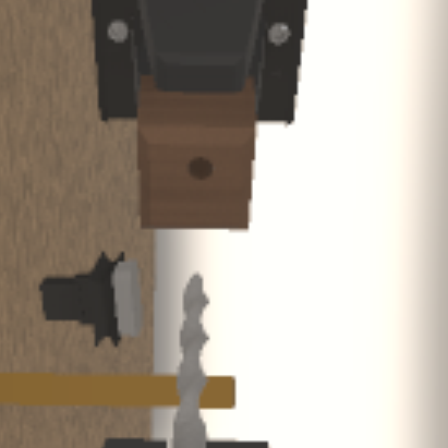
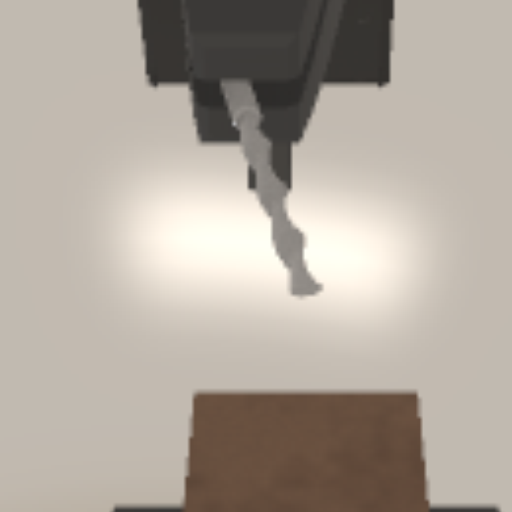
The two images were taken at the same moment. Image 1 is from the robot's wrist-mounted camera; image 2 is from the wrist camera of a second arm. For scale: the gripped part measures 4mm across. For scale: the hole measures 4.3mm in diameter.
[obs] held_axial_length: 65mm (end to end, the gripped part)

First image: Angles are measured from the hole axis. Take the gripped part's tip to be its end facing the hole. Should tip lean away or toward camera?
toward

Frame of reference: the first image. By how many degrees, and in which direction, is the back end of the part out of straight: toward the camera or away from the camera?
13°, toward the camera

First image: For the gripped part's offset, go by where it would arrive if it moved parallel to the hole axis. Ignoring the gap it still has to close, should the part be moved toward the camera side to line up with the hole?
Yes

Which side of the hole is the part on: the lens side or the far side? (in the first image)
the far side

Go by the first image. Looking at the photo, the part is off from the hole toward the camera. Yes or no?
No
